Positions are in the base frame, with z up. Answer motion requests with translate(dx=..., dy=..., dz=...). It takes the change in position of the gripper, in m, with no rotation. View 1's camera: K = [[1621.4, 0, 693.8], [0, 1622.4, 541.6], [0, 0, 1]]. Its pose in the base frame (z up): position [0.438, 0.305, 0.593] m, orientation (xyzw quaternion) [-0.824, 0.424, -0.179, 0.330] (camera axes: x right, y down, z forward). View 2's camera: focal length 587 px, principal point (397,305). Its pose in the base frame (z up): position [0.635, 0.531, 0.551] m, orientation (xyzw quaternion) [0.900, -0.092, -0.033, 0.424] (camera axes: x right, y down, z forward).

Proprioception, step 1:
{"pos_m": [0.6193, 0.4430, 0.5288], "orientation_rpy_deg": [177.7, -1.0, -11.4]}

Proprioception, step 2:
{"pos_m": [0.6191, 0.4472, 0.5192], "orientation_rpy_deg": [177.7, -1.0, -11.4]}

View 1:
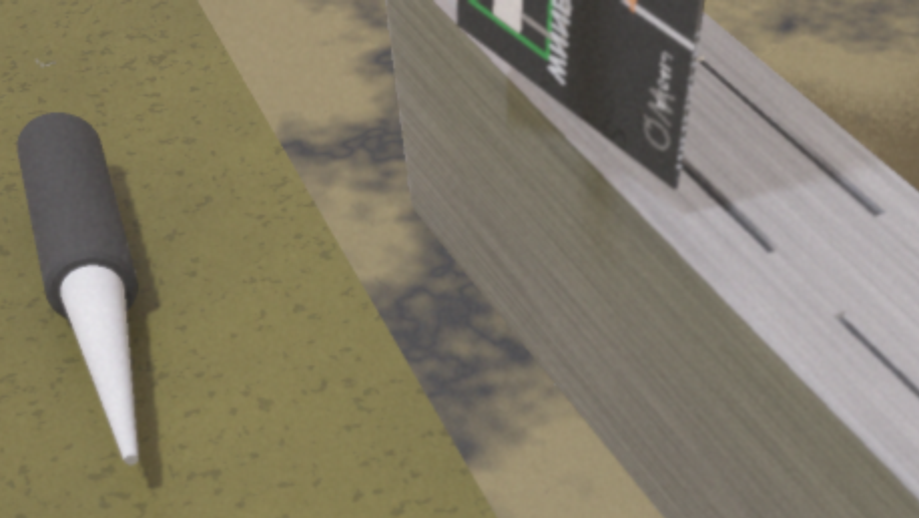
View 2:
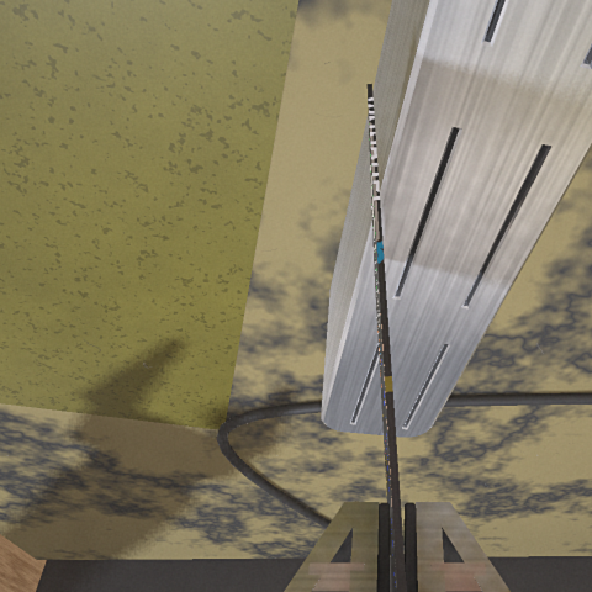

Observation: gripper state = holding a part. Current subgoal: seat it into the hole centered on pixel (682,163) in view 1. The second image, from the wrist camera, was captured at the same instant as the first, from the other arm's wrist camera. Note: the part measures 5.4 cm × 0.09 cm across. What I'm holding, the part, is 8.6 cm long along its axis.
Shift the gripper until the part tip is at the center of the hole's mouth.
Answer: translate(dx=0.0079, dy=-0.0182, dz=-0.0080)
